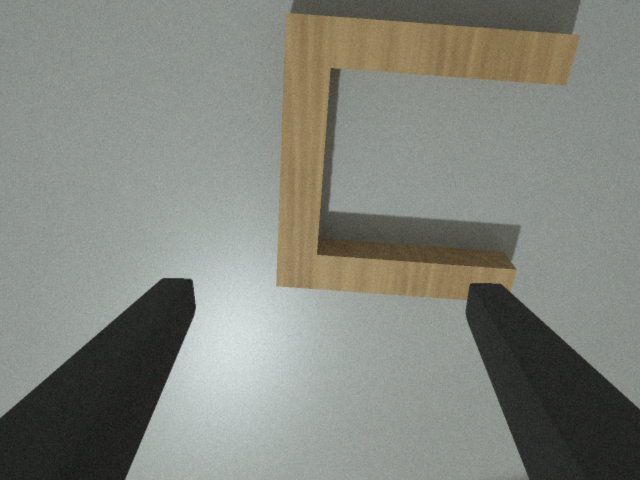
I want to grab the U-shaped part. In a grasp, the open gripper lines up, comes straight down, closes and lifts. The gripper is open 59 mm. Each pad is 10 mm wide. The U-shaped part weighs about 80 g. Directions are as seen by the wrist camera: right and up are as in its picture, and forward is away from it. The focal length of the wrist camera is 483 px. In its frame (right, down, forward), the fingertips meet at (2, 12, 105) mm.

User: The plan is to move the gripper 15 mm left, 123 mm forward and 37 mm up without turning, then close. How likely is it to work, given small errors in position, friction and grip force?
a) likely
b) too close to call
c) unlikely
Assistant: b
